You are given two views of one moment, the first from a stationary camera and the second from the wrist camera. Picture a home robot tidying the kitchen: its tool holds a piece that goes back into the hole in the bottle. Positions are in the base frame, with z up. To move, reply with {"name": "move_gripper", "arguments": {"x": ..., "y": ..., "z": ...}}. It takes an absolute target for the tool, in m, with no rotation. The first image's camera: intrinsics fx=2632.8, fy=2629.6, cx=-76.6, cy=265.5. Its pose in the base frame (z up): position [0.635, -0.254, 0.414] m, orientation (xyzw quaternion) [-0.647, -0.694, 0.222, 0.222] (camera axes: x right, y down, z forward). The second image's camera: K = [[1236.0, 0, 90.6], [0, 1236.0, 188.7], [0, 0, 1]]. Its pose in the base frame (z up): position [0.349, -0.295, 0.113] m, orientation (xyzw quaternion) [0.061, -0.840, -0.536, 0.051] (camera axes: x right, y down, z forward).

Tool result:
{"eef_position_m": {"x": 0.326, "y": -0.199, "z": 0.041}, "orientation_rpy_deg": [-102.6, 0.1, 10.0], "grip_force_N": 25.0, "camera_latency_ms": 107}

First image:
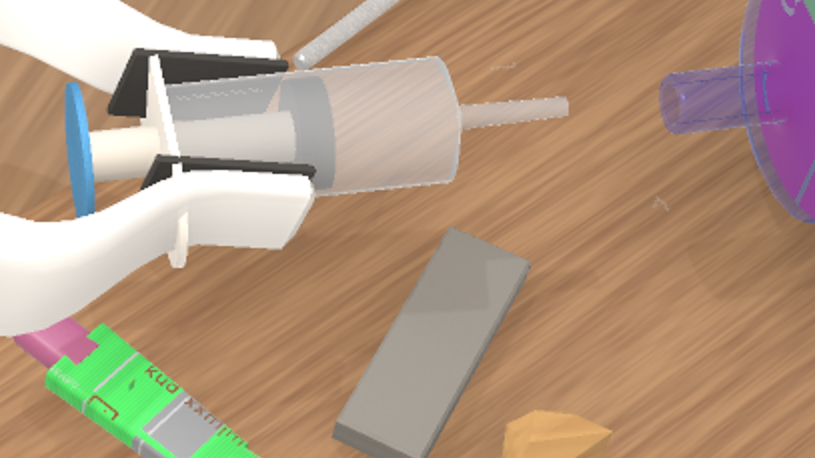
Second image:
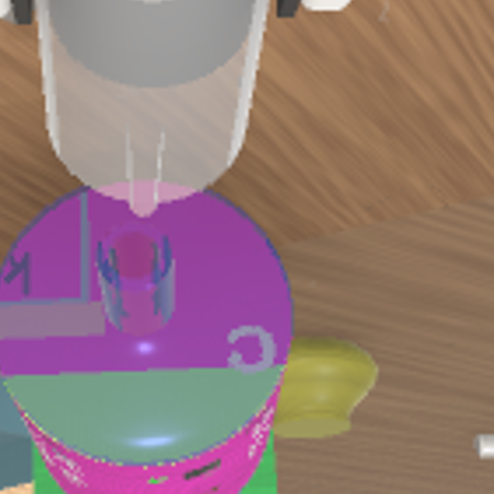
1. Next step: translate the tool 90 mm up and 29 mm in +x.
{"name": "move_gripper", "arguments": {"x": 0.355, "y": -0.199, "z": 0.131}}
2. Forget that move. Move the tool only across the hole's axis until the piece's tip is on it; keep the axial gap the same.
{"name": "move_gripper", "arguments": {"x": 0.328, "y": -0.199, "z": 0.040}}
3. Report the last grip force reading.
25.0 N
